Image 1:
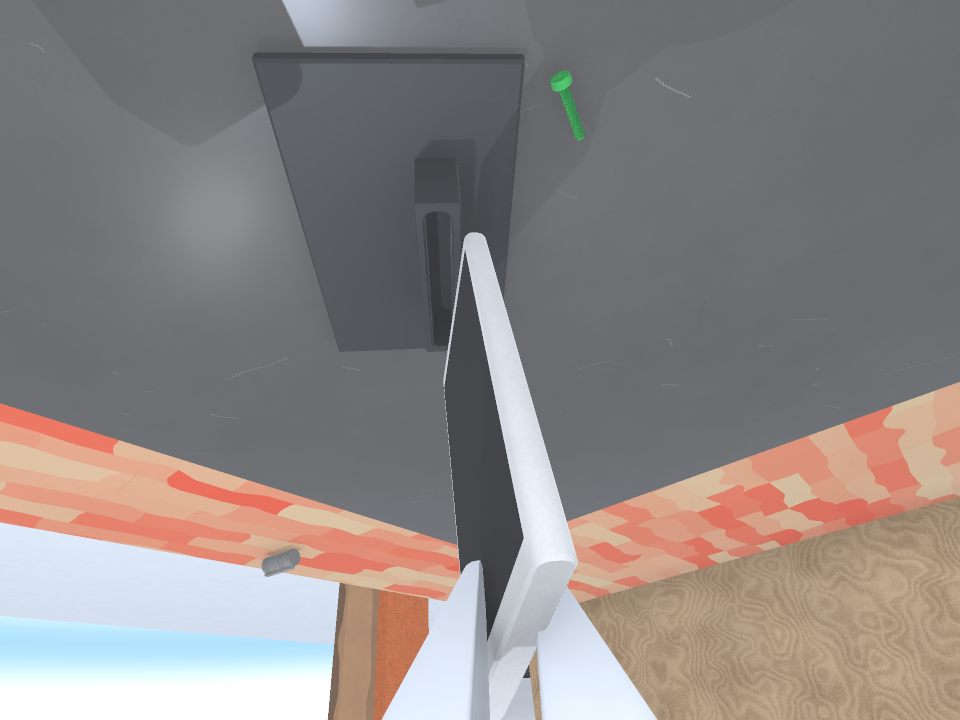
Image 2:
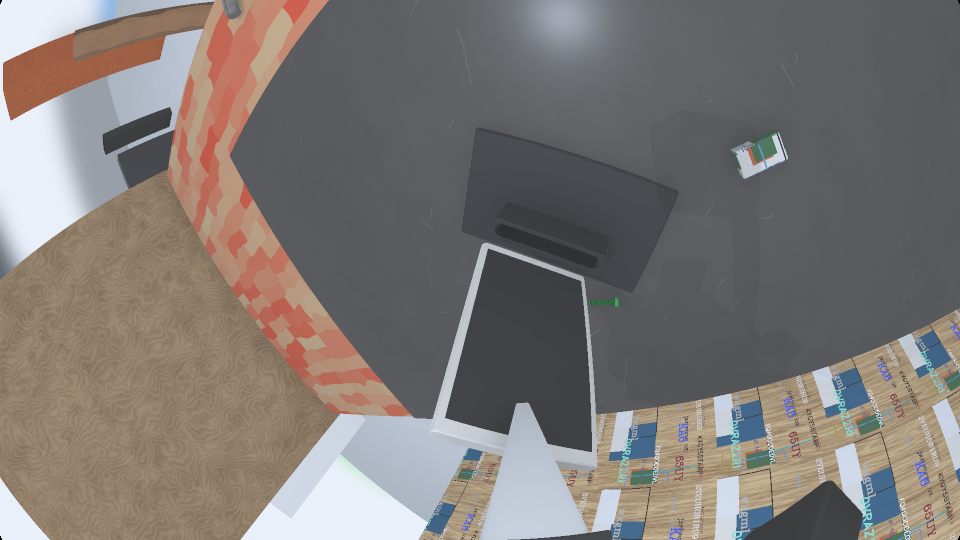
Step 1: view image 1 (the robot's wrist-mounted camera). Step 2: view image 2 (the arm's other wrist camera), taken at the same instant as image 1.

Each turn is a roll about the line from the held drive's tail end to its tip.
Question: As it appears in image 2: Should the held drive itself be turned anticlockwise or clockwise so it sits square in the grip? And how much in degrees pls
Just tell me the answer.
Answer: 22.3 degrees anticlockwise
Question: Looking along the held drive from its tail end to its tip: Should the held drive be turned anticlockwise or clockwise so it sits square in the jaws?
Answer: Anticlockwise
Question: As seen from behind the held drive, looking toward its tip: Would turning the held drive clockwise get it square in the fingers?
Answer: No
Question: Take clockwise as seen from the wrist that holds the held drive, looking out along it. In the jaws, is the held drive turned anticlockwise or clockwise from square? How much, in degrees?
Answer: 22.3 degrees clockwise
